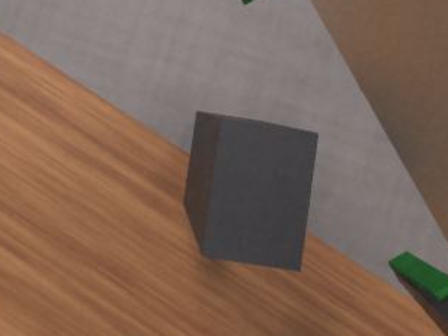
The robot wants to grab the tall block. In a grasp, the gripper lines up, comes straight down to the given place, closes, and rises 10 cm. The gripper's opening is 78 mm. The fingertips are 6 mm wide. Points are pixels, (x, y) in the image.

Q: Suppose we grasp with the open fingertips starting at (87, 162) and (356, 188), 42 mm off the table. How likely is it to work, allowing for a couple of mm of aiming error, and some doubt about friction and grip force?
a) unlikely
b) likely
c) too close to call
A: b
